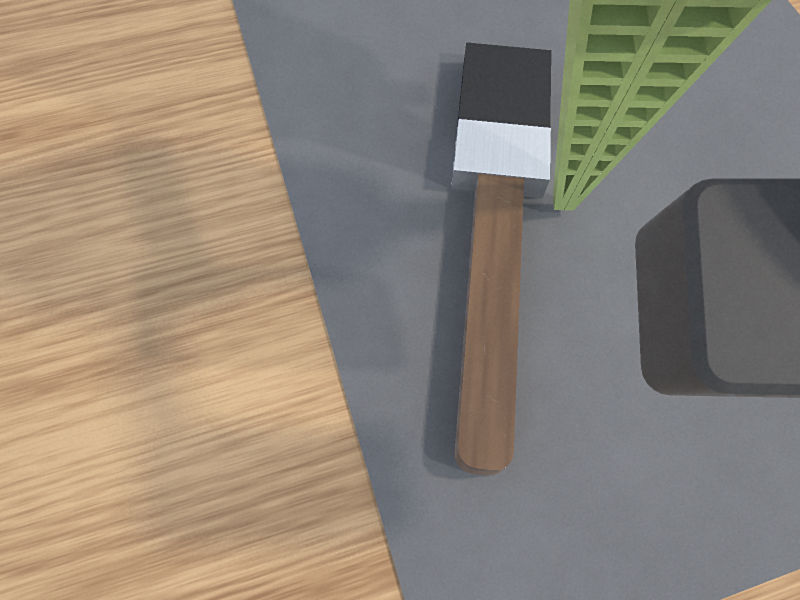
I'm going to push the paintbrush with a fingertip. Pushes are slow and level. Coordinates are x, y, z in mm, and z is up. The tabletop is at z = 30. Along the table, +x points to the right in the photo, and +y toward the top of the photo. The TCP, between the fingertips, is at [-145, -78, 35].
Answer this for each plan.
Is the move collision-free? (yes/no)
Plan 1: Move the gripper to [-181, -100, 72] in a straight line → yes
